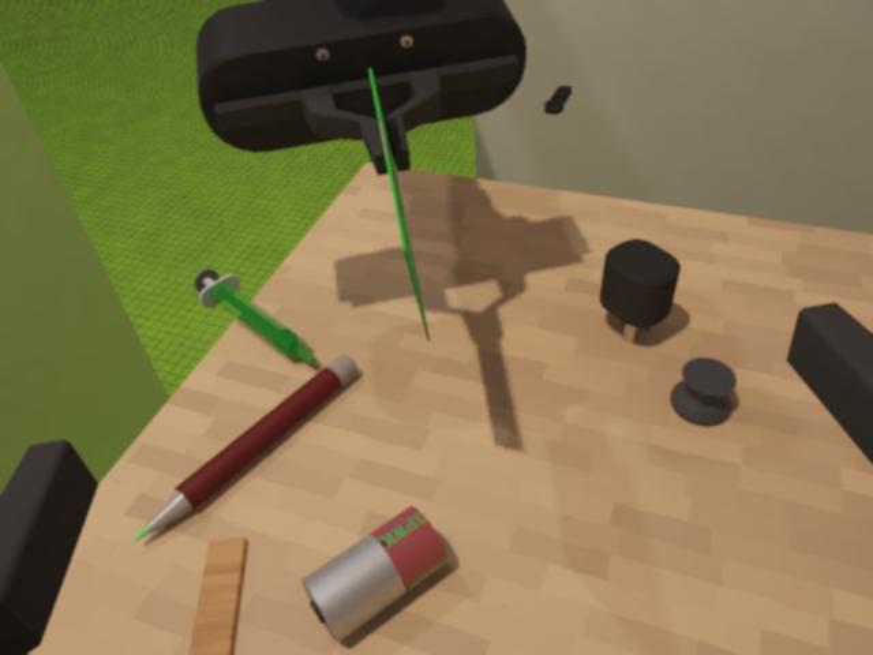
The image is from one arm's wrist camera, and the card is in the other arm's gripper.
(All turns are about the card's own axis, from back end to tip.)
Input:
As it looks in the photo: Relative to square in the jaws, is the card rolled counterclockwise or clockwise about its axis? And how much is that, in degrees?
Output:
counterclockwise, 6°
